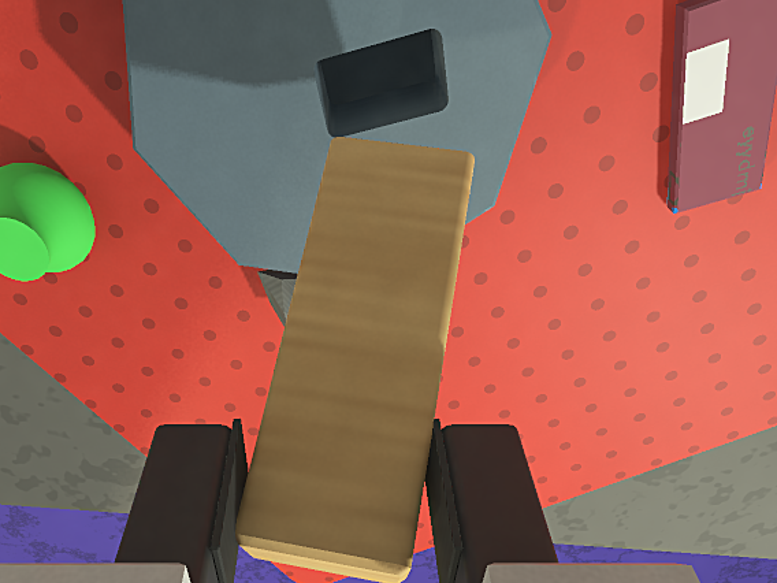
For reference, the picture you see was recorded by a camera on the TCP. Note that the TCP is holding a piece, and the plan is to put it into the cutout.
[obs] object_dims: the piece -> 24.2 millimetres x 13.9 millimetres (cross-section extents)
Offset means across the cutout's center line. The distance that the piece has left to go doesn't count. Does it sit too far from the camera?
Yes.

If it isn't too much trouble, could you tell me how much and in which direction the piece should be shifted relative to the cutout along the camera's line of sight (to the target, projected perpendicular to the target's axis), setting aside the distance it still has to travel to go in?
8 mm toward the camera

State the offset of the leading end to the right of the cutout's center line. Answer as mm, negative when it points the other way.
0

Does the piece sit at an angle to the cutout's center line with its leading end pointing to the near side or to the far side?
near side

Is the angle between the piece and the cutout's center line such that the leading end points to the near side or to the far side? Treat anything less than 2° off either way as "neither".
near side

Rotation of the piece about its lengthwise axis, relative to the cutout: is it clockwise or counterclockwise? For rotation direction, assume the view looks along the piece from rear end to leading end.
clockwise

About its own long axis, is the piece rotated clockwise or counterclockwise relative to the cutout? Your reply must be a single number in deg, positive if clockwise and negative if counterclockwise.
14

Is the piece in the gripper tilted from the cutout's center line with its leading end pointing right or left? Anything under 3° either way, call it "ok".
right

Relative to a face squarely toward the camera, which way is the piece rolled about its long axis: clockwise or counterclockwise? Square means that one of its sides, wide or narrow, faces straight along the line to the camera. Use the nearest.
counterclockwise
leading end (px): [401, 169]
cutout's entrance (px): [382, 86]
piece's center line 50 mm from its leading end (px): [347, 435]
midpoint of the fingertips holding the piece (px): [336, 447]
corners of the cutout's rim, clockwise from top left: [311, 62], [440, 25], [449, 109], [329, 140]
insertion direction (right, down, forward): [0.00, -0.70, 0.72]
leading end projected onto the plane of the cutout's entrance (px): [392, 126]
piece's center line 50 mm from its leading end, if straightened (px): [433, 330]
